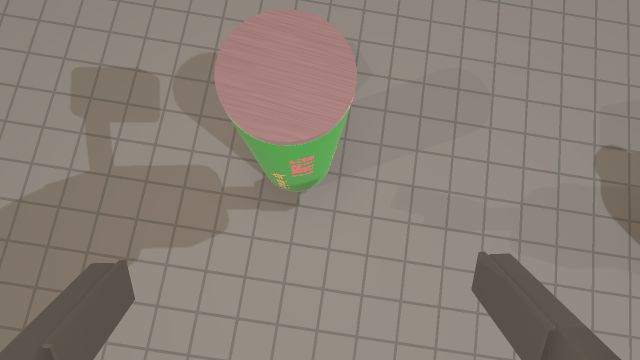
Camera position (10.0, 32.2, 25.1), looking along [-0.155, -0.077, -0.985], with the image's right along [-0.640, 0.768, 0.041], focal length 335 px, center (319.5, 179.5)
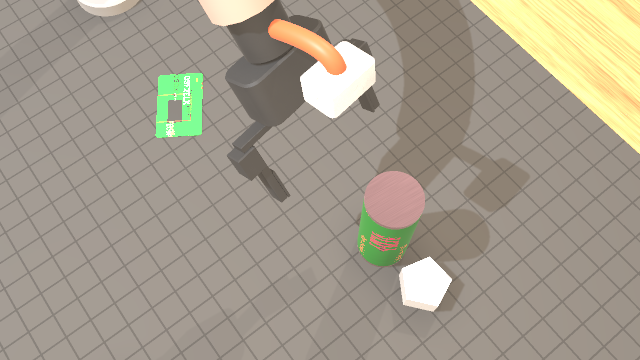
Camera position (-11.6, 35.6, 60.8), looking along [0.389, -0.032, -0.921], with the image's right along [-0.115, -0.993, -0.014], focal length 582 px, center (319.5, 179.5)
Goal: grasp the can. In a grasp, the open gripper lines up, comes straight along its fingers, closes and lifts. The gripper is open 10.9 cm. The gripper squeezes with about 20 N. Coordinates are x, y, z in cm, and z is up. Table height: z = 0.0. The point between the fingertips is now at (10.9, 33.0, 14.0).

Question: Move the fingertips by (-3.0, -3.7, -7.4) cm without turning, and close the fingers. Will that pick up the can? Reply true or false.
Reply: false

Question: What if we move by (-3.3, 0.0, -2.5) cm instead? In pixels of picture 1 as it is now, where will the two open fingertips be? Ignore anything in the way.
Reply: (224, 205) and (490, 200)

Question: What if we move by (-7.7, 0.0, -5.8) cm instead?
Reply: (297, 146) and (502, 144)

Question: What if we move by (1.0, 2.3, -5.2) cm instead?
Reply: (210, 315) and (446, 308)

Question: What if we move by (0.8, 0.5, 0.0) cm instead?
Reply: (126, 311) and (474, 300)

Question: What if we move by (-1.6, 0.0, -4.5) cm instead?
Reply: (209, 238) and (446, 233)

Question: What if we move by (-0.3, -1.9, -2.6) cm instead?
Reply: (135, 234) and (409, 228)

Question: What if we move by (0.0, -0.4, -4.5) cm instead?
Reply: (177, 261) and (419, 255)
